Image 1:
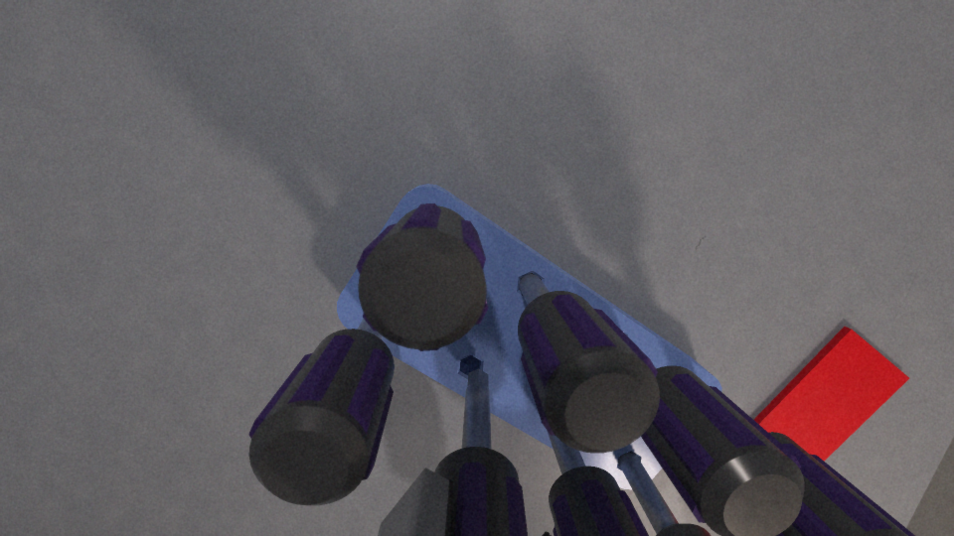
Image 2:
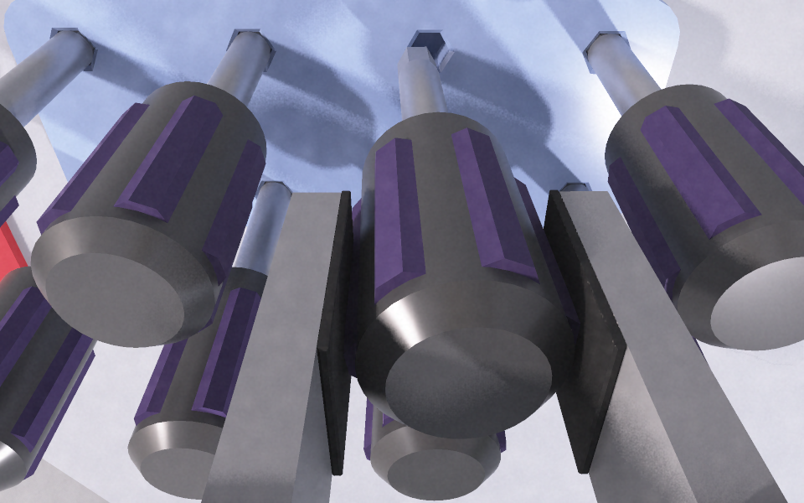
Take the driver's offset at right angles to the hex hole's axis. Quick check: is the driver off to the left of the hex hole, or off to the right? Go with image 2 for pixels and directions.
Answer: It's off to the left.

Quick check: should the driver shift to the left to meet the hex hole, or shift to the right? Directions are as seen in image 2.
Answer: It should shift to the right.

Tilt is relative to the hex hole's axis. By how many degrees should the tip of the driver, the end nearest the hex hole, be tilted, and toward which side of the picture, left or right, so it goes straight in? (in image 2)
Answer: 3° to the right

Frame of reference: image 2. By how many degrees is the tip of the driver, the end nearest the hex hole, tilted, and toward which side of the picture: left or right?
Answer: 3° to the left

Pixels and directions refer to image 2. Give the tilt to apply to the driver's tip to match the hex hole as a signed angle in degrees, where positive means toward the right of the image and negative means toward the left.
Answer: +3°

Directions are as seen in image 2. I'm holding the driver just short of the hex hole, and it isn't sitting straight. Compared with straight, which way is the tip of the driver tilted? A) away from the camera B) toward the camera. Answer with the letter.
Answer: A

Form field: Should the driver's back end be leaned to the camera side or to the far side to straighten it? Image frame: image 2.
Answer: The back end should be leaned 3° to the far side.
